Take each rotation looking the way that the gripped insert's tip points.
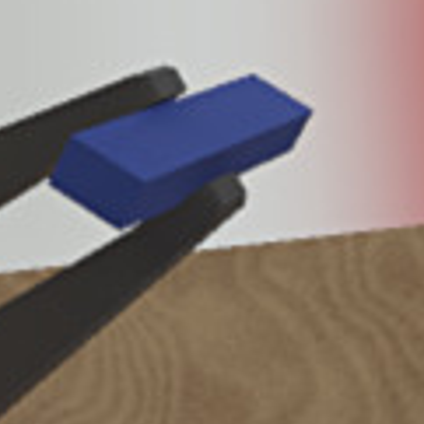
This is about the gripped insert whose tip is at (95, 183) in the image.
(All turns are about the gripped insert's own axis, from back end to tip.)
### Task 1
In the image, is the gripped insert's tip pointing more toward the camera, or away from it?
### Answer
Toward

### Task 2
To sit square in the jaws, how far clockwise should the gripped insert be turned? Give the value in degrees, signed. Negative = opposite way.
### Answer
-30

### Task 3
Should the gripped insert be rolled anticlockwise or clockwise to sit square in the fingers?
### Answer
Anticlockwise
